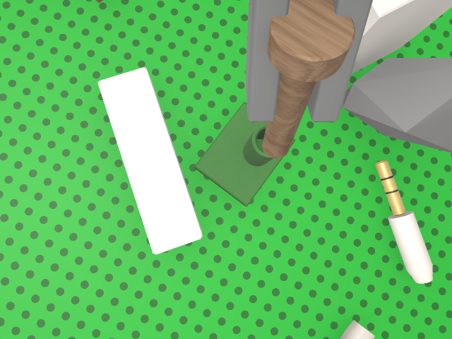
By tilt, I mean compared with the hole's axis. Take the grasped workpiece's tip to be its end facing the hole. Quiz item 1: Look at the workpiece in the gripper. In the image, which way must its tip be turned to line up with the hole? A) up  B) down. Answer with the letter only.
A

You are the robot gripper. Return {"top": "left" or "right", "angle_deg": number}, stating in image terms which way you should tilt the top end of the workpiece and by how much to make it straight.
{"top": "right", "angle_deg": 3}

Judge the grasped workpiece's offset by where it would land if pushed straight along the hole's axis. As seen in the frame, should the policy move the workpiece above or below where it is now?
Above

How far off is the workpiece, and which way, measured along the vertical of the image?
5.1 mm toward the bottom

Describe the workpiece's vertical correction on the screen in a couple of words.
Move it up
